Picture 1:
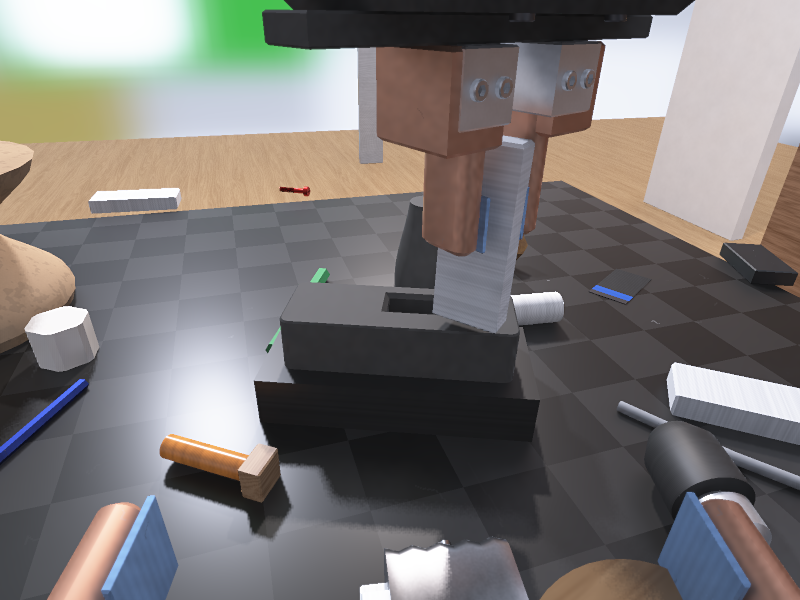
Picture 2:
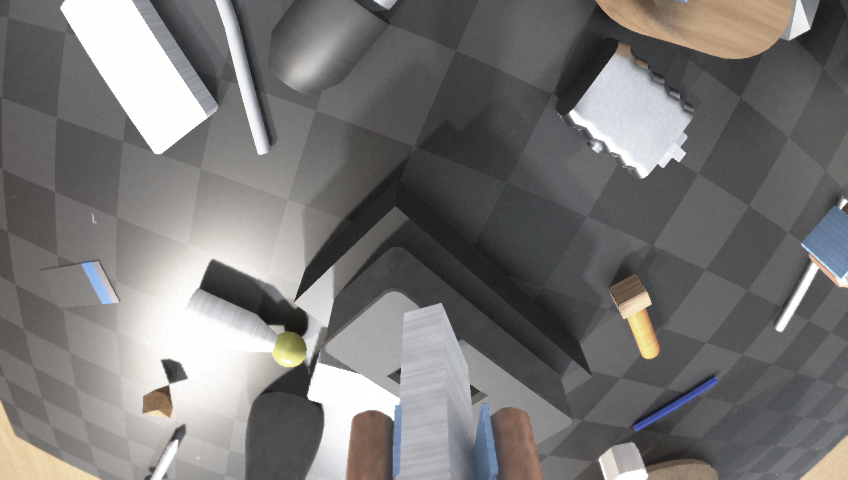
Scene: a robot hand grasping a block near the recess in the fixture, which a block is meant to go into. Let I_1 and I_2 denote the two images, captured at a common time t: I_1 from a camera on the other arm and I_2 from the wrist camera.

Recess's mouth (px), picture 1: (420, 303)
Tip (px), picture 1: (468, 319)
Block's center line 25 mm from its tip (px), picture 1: (477, 247)
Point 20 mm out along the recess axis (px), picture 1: (423, 251)
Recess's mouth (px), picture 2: (439, 386)
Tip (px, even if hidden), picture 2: (437, 338)
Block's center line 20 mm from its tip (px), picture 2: (439, 400)
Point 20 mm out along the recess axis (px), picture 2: (442, 444)
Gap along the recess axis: 3 mm
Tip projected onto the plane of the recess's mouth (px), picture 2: (436, 329)
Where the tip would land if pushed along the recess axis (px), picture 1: (467, 328)
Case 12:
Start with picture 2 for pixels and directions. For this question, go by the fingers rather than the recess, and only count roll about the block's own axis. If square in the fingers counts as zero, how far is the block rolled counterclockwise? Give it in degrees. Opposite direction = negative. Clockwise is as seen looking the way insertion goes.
20
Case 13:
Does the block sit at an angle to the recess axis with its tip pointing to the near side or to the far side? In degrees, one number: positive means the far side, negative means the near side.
1
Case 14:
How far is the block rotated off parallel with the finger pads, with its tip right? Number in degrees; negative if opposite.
1
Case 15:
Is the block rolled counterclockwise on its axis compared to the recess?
No
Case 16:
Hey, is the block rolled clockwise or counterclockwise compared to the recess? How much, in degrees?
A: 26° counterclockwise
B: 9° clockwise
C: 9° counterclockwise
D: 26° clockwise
D
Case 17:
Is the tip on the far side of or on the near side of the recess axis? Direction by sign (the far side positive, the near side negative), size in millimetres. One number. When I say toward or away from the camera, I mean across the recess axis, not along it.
-21
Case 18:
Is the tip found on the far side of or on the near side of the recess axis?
Near side
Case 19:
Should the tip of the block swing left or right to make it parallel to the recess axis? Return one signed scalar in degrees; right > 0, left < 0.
-1
